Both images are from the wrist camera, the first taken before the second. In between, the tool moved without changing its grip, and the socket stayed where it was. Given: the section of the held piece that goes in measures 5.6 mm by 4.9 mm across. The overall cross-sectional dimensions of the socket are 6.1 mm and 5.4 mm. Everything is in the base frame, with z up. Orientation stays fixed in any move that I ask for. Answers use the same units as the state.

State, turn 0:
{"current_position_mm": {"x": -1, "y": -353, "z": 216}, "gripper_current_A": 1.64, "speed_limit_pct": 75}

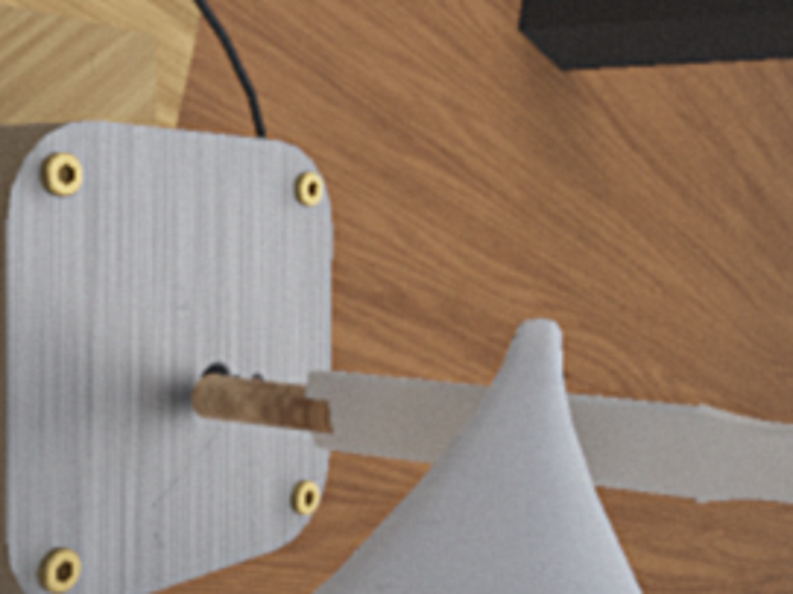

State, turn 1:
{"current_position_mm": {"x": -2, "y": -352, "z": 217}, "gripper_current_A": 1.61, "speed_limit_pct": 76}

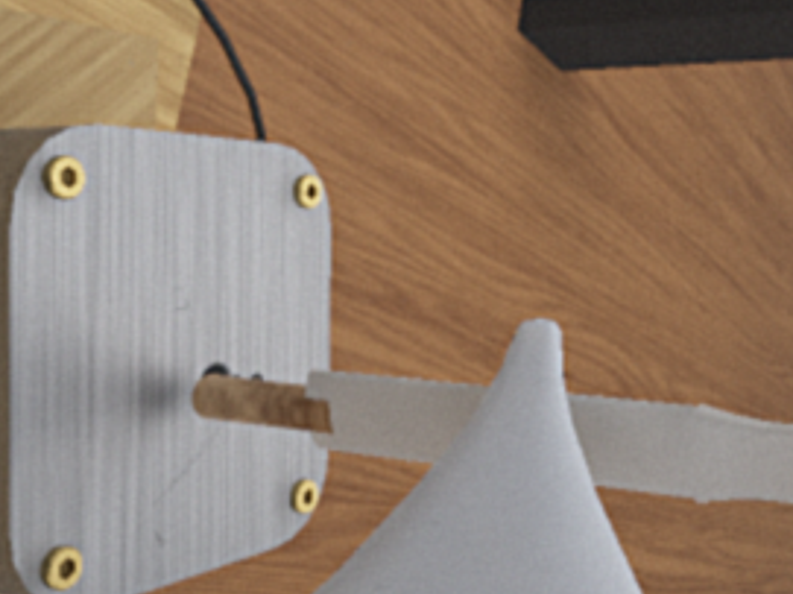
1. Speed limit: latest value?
76%
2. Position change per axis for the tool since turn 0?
{"x": -1, "y": 1, "z": 1}
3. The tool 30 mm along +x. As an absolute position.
{"x": 28, "y": -352, "z": 217}
